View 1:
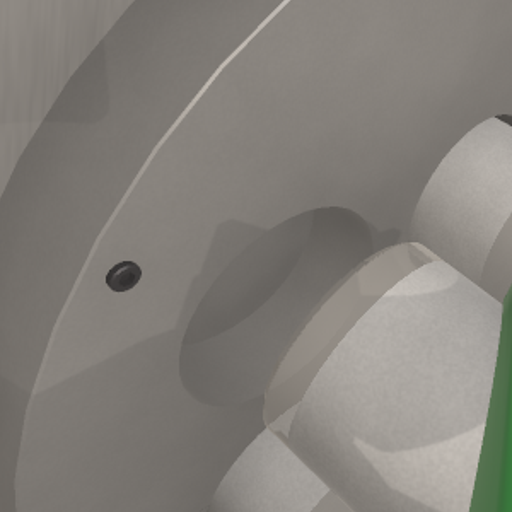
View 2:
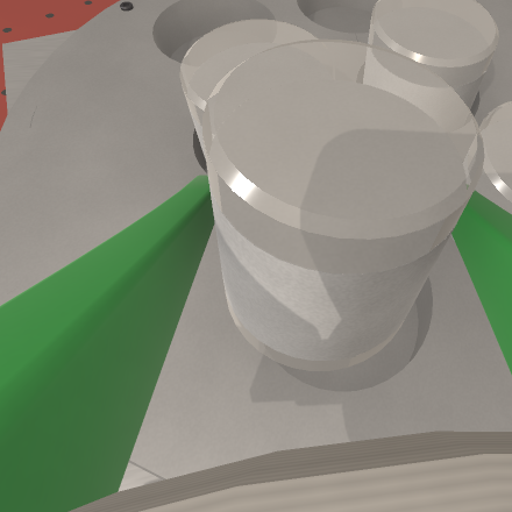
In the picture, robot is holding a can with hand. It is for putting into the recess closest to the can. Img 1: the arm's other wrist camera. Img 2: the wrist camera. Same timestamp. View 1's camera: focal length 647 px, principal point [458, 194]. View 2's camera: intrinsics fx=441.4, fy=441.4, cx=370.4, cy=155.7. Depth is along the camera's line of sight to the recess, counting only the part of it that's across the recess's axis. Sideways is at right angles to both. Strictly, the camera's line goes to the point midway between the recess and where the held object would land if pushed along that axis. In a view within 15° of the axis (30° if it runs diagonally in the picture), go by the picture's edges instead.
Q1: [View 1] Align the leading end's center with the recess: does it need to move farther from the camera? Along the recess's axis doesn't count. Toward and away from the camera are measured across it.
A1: Yes
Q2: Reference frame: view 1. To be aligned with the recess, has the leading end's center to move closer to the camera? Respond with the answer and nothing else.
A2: No
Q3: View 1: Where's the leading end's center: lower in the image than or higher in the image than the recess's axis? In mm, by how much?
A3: Higher, 5 mm
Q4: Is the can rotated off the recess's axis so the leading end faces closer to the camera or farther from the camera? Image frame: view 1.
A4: Closer
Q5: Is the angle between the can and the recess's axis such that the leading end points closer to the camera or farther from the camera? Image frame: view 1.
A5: Closer
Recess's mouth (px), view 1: [287, 307]
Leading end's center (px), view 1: [346, 330]
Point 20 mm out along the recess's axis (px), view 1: [342, 356]
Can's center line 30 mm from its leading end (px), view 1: [449, 417]
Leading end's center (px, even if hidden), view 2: [321, 277]
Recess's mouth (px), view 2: [345, 292]
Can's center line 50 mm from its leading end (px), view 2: [343, 156]
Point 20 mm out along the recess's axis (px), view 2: [349, 267]
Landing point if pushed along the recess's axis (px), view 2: [320, 300]
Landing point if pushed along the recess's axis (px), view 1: [290, 282]
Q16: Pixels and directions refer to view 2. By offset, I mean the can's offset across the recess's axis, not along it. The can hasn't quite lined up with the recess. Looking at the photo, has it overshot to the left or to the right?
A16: It has overshot to the left.
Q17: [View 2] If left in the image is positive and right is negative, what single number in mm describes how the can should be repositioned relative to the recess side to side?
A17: -8 mm
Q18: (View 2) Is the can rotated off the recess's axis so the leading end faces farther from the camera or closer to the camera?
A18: Closer
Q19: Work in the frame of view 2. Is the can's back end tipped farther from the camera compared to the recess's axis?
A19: Yes
